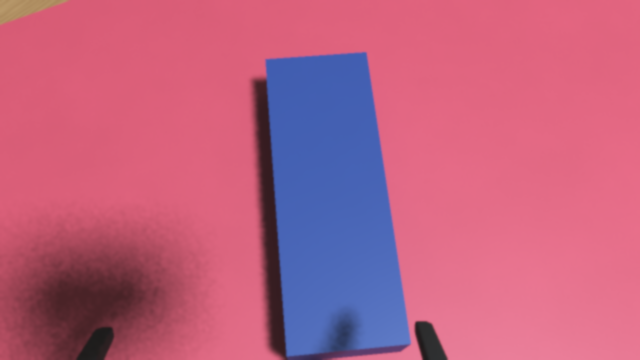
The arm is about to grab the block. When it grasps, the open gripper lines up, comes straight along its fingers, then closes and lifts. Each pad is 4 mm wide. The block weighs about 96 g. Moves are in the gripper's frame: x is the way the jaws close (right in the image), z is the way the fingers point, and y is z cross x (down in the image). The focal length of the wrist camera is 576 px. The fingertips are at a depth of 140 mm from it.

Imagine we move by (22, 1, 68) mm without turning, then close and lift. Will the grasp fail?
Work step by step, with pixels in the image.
Open fingertips: (236, 213) and (442, 210)
Their height above the table: 22 mm
Way in: clear.
The fingers overlap it by 4 mm from their tips.
Width at the pads: 40 mm
Once gripped, the pads press on it about 5° from head-on.
Weight: about 96 g
Center of mass: (329, 199)
The pads can hold that.
Answer: No

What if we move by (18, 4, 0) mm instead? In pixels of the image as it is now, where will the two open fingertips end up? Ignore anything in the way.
(190, 343) and (486, 337)
